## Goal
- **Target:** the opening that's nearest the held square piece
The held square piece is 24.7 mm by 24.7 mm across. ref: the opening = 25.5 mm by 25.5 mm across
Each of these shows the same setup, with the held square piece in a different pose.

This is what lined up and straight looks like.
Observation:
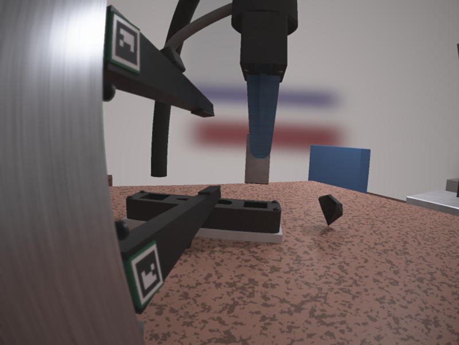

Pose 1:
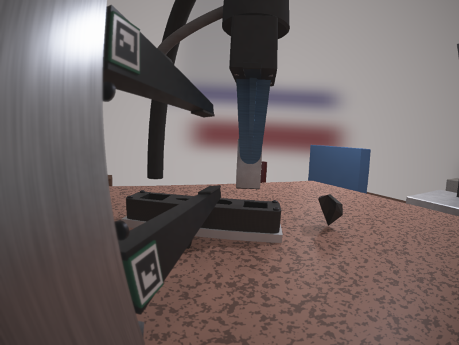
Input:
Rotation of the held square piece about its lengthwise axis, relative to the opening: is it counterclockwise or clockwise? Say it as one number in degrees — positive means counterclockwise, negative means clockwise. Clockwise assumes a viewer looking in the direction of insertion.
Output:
6
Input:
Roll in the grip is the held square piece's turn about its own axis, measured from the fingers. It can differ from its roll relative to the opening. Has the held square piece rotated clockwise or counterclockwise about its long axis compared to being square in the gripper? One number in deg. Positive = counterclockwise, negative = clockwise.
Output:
6
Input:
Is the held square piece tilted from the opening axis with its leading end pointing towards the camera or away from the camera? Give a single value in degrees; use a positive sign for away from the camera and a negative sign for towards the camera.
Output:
-3
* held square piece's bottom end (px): (247, 187)
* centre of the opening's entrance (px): (255, 204)

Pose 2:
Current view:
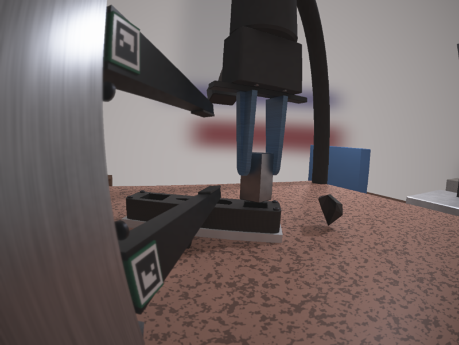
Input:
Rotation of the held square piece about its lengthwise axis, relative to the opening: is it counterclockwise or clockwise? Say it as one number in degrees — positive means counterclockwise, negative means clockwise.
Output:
-32
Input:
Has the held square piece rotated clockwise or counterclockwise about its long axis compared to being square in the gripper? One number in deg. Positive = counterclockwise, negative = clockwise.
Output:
26
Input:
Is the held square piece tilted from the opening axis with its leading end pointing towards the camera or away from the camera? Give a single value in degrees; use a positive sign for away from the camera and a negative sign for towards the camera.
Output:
-1
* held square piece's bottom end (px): (255, 199)
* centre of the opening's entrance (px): (255, 204)

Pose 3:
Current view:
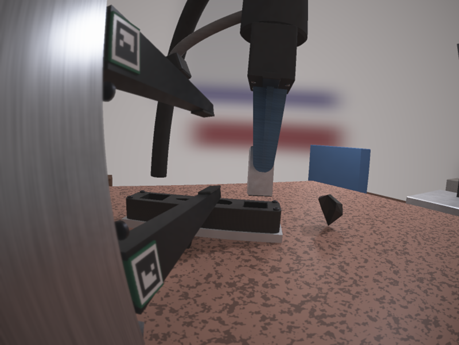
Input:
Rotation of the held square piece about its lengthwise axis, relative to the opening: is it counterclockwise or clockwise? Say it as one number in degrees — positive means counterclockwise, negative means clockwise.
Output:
6
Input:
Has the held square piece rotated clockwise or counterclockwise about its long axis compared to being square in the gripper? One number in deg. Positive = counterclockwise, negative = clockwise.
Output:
6
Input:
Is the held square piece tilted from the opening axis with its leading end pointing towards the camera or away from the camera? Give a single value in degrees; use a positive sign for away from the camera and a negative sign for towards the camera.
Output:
-7
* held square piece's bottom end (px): (258, 195)
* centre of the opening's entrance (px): (255, 204)

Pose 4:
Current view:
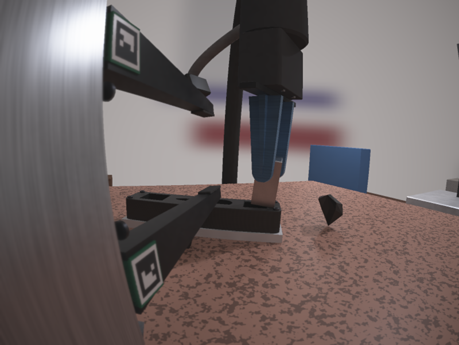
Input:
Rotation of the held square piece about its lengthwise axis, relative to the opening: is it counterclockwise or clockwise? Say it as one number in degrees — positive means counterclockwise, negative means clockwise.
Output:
-5
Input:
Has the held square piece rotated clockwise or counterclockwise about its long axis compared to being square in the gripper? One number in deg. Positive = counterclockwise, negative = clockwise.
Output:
20
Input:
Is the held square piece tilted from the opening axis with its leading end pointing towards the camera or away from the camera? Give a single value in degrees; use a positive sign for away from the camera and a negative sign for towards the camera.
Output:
9
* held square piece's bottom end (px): (263, 202)
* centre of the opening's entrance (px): (255, 204)

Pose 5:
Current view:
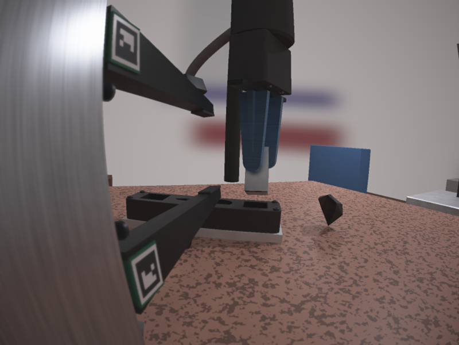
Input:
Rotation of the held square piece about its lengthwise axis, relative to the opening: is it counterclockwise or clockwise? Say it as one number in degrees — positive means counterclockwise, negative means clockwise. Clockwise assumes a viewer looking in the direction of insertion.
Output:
-4
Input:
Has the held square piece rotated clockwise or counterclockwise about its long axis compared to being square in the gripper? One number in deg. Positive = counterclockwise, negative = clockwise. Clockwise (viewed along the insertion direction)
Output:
24
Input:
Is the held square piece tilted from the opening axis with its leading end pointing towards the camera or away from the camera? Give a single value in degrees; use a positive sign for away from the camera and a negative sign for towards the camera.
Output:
-20
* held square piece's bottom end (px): (256, 193)
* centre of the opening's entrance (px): (255, 204)

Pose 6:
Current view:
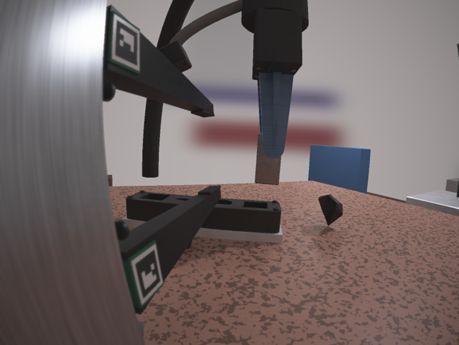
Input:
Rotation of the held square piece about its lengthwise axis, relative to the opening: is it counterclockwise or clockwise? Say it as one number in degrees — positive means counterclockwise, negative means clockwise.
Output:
-3
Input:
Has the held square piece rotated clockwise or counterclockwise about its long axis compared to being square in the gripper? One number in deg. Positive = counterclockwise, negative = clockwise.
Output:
-7
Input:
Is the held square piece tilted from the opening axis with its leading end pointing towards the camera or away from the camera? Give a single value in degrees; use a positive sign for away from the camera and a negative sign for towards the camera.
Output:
3
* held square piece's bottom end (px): (267, 181)
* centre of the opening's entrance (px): (255, 204)
